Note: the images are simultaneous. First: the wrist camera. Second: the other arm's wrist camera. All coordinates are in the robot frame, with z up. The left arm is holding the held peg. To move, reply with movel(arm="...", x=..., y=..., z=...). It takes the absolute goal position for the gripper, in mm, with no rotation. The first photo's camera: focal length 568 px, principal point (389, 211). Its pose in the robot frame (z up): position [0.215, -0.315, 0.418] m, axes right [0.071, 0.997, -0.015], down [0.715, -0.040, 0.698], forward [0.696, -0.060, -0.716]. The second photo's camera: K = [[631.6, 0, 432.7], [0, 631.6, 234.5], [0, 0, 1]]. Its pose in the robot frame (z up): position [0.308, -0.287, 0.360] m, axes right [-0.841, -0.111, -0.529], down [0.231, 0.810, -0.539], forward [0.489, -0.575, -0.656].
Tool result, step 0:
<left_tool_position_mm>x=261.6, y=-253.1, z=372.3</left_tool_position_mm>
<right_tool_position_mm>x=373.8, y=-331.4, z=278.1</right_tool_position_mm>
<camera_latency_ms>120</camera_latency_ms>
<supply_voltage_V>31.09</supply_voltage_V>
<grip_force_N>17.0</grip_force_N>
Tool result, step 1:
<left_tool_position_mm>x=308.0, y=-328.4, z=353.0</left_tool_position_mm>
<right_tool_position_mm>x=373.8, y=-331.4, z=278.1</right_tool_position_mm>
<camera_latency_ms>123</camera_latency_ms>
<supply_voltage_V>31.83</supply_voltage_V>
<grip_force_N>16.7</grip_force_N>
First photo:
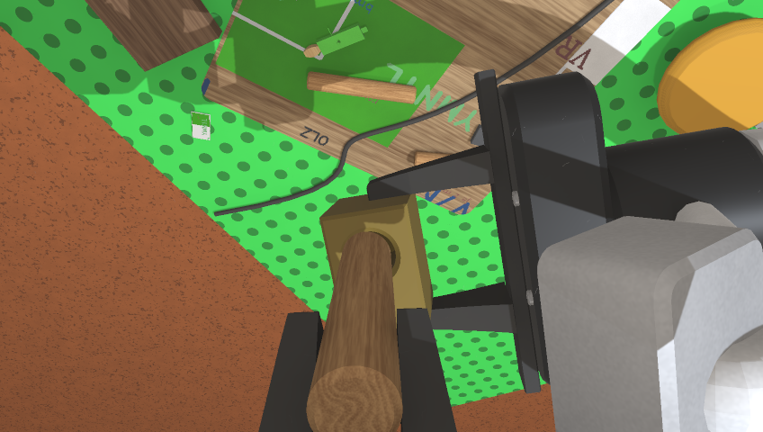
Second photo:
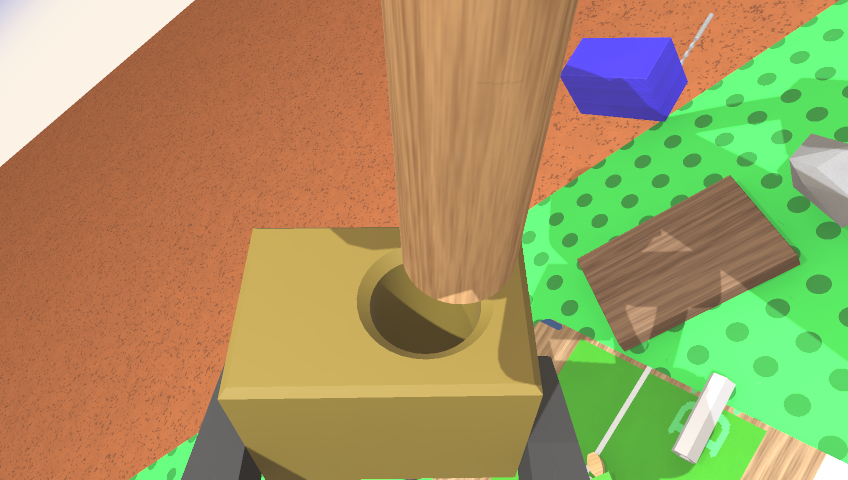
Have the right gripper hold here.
movel(arm="right", x=373.8, y=-331.4, z=278.1)
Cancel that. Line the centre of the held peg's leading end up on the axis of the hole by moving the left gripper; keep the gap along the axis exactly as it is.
movel(arm="left", x=311.8, y=-329.3, z=355.4)
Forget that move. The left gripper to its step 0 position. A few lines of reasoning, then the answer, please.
Now at x=308.0, y=-328.4, z=353.0
Move by x=-46.4, y=75.3, z=19.3
x: 308.0 - 46.4 = 261.6
y: -328.4 + 75.3 = -253.1
z: 353.0 + 19.3 = 372.3
So: movel(arm="left", x=261.6, y=-253.1, z=372.3)
